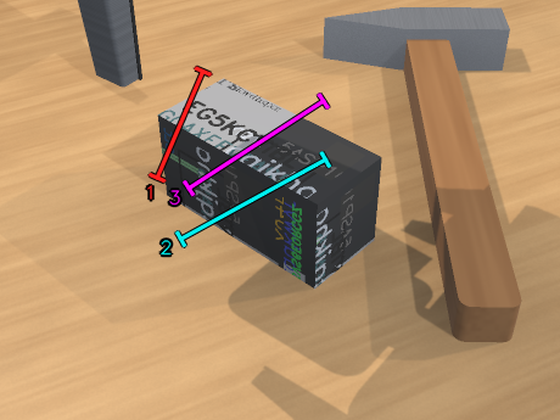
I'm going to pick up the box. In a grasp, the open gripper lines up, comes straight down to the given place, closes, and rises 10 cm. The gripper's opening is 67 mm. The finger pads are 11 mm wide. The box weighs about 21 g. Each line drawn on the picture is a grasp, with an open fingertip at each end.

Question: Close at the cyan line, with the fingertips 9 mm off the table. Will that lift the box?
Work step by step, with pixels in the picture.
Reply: Open fingertips: [180, 239] and [325, 159]
Way in: clear.
The fingers overlap it by 27 mm from their tips.
Width at the pads: 33 mm
Once gripped, the pads press on it about 5° from head-on.
Weight: about 21 g
Center of mass: [266, 177], 3 mm horizontally from the middle of where it's gripped
The pads can hold that.
Answer: Yes.
